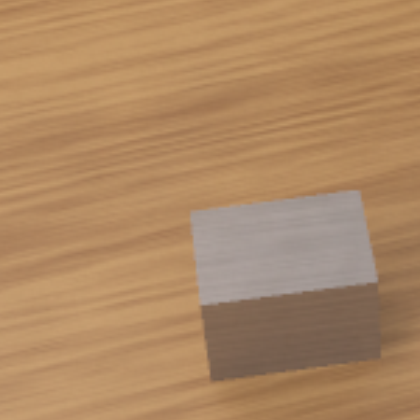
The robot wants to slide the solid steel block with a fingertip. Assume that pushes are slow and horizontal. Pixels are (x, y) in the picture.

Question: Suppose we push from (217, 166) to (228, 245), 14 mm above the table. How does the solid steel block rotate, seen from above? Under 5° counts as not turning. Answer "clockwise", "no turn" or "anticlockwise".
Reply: anticlockwise
